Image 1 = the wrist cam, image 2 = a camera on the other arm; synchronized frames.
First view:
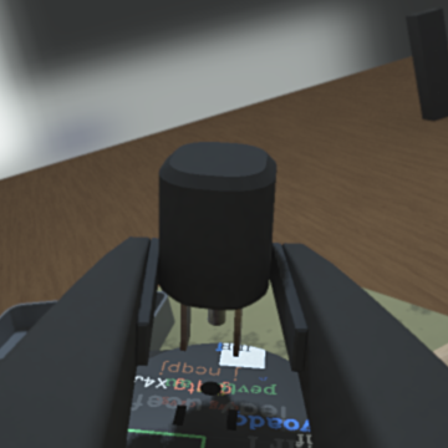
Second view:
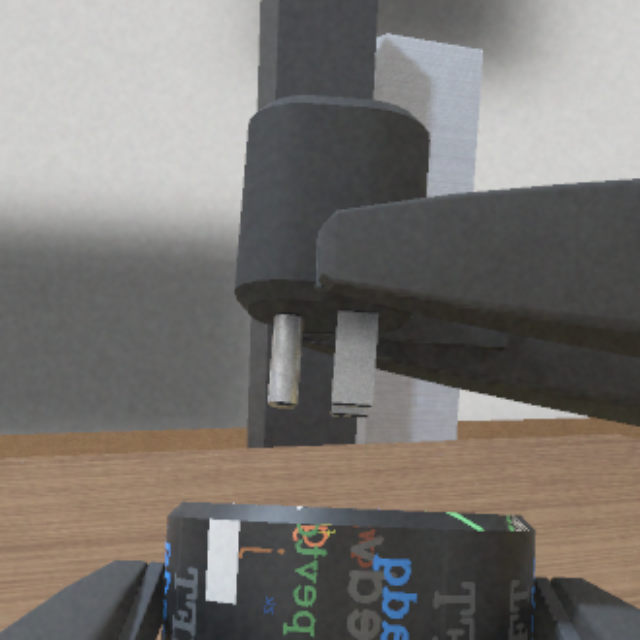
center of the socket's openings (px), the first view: (208,403)
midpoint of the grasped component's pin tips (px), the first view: (213,335)
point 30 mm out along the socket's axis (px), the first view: (208,294)
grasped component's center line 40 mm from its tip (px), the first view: (218,186)
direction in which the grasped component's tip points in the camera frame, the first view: [-0.02, 0.95, 0.30]
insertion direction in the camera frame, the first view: [0.00, 0.97, 0.26]
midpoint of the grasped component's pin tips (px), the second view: (318,409)
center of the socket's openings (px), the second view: (352,508)
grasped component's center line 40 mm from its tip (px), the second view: (336,168)
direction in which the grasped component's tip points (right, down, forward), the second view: [-0.07, 0.99, -0.09]
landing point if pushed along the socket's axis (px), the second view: (314,507)
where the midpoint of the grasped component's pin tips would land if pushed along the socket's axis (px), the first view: (213,388)

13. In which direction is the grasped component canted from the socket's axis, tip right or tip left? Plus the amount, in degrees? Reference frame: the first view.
left, 1°

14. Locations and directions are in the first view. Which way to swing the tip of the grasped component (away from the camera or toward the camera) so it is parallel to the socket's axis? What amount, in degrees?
toward, 2°

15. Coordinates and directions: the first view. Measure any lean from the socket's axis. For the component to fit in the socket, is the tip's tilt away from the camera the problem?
Yes

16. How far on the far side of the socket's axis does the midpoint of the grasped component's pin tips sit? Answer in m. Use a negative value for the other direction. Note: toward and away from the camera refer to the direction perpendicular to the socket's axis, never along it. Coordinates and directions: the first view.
0.0058

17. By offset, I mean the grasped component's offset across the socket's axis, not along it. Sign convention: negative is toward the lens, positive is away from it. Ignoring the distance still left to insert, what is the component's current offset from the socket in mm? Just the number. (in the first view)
5.8

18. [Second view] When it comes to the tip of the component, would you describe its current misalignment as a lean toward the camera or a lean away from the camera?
Toward

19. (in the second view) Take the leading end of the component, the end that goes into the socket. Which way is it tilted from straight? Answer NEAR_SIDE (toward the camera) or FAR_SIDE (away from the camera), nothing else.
NEAR_SIDE
